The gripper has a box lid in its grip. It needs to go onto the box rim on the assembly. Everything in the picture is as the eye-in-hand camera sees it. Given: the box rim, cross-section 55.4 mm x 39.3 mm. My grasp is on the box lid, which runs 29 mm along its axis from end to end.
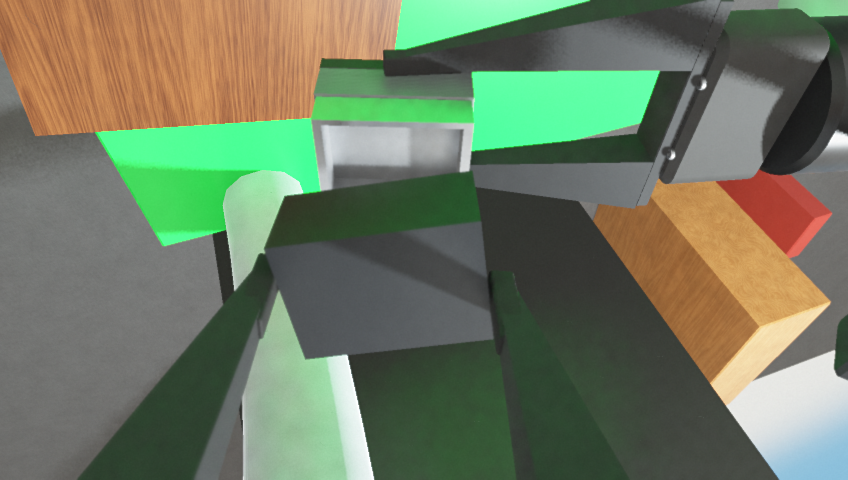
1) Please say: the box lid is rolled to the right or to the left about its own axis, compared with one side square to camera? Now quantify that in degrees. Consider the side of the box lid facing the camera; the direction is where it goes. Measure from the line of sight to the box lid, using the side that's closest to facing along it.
left, 14 degrees
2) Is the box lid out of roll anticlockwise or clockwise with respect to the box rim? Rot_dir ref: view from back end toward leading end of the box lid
anticlockwise
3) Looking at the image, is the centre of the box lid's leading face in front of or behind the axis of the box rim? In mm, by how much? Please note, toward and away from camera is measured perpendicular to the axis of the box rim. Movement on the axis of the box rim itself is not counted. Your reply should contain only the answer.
behind, 4.8 mm
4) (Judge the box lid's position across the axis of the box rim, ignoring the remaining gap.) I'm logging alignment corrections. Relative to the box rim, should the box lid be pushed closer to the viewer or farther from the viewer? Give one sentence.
It should be pushed closer to the viewer.
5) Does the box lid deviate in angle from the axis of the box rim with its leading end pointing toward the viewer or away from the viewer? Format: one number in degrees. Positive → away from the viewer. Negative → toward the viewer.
12
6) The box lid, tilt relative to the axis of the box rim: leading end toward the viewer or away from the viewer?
away
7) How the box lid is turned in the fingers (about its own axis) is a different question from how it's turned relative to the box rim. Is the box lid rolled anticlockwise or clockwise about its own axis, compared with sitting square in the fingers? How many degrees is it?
anticlockwise, 14 degrees
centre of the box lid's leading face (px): (389, 239)
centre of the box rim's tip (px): (393, 166)
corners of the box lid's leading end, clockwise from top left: (284, 195), (472, 169), (484, 279), (318, 299)
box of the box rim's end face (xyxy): [310, 119, 474, 208]
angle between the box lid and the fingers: 0 degrees
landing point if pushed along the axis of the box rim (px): (393, 177)
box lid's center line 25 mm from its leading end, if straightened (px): (385, 299)
